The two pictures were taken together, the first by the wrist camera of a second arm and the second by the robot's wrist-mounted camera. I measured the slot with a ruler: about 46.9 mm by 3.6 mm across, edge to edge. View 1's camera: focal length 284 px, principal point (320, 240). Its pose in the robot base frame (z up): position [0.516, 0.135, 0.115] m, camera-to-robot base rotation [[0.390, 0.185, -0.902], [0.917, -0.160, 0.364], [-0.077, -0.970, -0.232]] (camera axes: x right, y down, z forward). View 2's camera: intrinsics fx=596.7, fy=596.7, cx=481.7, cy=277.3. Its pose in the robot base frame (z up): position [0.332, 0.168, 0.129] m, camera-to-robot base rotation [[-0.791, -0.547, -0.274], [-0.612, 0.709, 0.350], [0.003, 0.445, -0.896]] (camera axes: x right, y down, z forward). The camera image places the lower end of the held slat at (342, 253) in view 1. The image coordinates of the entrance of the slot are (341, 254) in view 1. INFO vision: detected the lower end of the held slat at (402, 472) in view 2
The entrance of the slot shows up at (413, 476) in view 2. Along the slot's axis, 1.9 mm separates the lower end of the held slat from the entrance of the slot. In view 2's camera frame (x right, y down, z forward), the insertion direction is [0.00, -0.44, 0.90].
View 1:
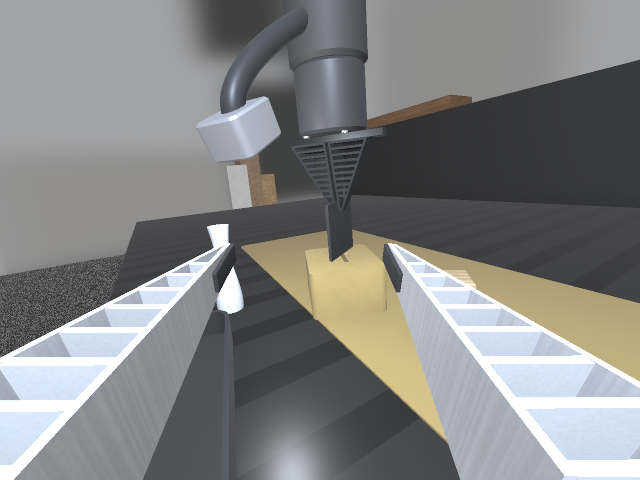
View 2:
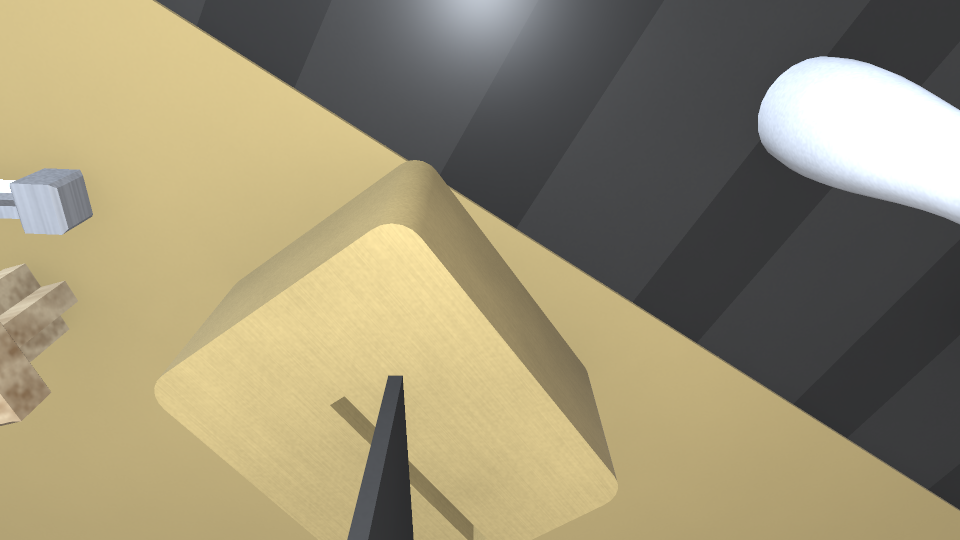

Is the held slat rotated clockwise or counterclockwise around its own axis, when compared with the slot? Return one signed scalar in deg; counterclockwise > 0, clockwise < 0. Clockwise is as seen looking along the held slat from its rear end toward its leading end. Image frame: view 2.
-35
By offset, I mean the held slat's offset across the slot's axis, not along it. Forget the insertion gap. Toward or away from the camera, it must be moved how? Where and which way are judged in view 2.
Away from the camera
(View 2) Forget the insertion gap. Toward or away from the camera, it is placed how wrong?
Too much toward the camera
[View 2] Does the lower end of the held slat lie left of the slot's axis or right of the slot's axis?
left
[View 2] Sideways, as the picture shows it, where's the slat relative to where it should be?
Too far left
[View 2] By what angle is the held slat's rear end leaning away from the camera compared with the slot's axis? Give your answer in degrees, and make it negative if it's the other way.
-1
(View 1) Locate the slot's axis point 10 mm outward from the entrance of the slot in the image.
(341, 244)
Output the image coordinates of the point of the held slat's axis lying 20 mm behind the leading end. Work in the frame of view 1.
(340, 232)
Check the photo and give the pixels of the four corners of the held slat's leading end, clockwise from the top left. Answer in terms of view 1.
(329, 261), (350, 246), (353, 246), (332, 261)
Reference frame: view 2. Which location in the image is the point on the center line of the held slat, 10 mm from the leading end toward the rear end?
(396, 511)
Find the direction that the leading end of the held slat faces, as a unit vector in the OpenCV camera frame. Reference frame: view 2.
[0.00, -0.42, 0.91]
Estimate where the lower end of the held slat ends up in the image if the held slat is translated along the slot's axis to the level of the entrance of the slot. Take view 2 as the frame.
(403, 465)
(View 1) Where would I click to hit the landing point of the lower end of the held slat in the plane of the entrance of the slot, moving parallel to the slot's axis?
(342, 255)
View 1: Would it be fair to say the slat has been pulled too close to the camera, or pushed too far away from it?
pulled
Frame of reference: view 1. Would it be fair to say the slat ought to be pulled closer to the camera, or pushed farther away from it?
pushed
